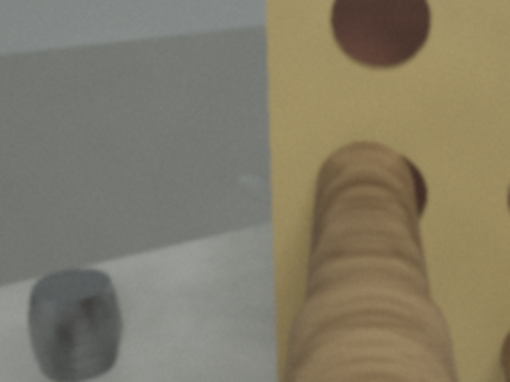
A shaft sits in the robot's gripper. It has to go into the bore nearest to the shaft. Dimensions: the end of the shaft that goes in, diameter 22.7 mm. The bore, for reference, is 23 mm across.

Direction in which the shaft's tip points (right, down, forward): [-0.02, -0.33, 0.94]

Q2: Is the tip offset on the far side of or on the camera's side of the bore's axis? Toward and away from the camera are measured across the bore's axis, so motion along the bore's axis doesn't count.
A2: Camera's side

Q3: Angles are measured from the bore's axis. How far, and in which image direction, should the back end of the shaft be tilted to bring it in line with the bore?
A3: 3° to the left
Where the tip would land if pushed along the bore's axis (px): (364, 181)
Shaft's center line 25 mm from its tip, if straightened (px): (360, 228)
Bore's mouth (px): (379, 195)

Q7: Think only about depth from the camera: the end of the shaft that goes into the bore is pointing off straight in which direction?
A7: Toward the camera

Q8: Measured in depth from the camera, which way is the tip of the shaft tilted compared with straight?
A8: Toward the camera
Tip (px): (364, 186)
